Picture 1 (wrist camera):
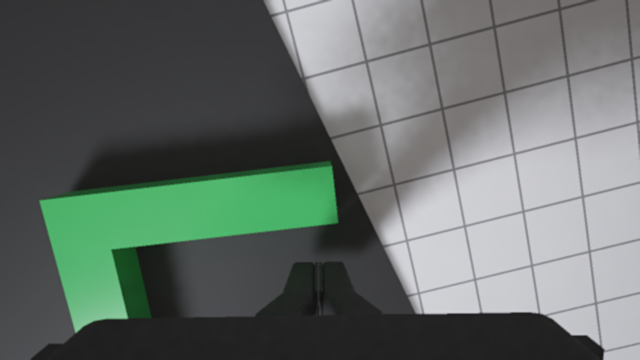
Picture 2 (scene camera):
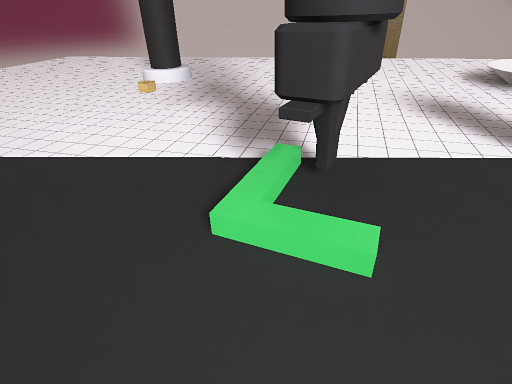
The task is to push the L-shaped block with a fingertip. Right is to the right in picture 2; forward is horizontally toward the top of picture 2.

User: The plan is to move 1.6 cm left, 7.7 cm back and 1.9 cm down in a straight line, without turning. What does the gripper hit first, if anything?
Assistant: The table
